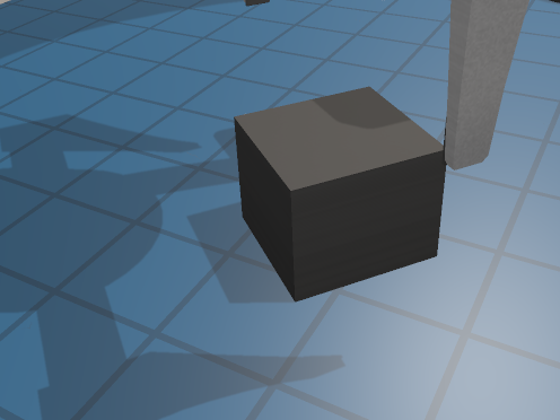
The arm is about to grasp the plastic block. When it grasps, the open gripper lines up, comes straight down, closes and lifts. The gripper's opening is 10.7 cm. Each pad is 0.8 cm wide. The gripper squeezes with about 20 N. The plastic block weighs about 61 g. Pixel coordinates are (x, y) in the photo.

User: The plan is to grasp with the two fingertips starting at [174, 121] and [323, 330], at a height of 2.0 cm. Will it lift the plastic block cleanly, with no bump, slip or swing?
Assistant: No
